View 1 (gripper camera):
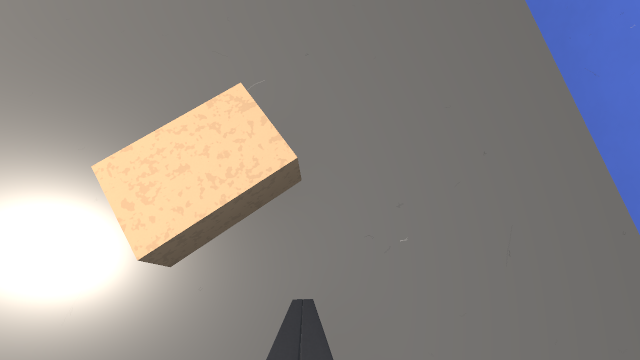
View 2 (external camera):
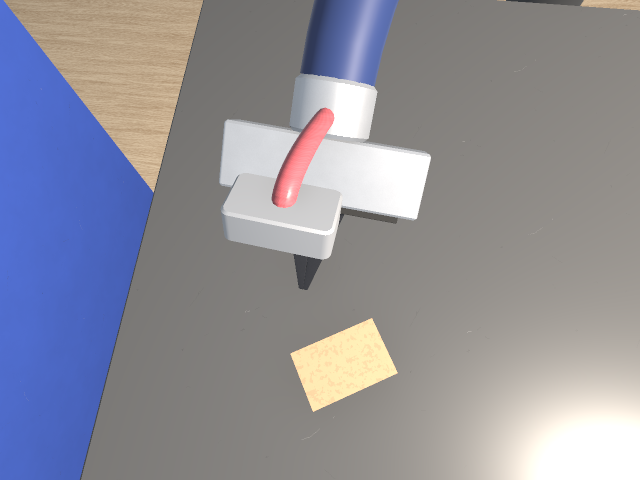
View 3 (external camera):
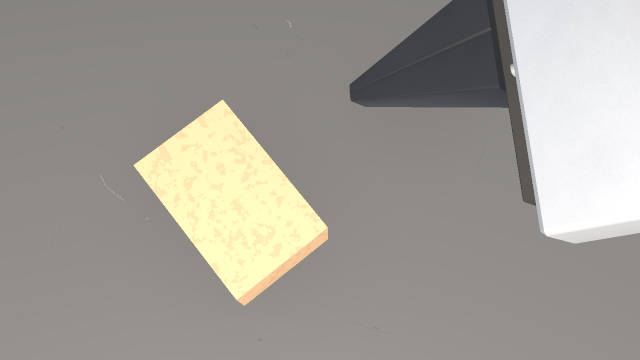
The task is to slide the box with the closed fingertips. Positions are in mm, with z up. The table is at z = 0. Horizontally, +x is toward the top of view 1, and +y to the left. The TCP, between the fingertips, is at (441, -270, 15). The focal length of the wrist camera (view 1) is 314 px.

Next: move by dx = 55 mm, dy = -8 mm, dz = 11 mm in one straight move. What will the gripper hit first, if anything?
Nothing
